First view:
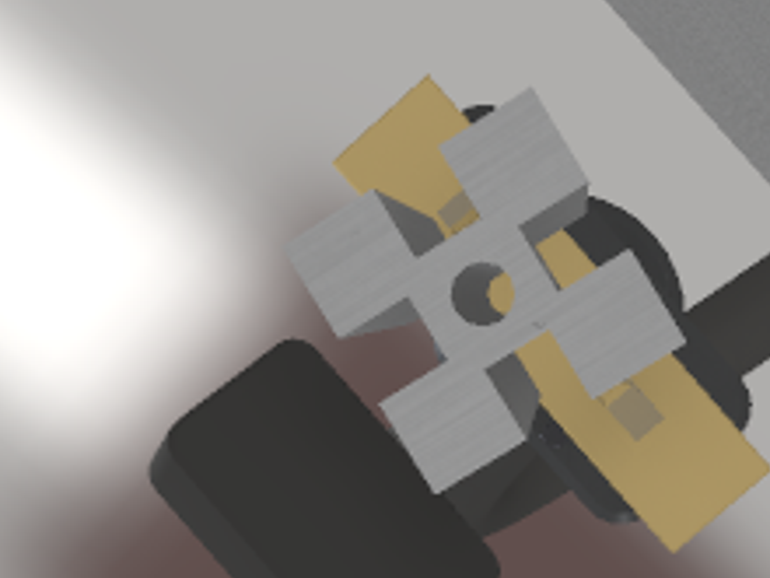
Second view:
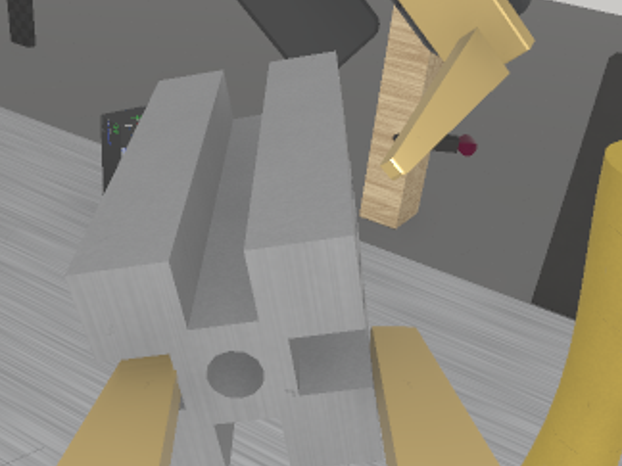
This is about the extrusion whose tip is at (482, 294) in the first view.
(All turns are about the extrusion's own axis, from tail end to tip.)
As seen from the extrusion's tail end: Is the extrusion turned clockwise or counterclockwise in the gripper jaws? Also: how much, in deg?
counterclockwise, 10 degrees
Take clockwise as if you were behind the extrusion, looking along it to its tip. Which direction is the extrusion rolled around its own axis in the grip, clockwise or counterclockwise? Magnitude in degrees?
counterclockwise, 10 degrees
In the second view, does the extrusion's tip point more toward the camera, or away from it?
away
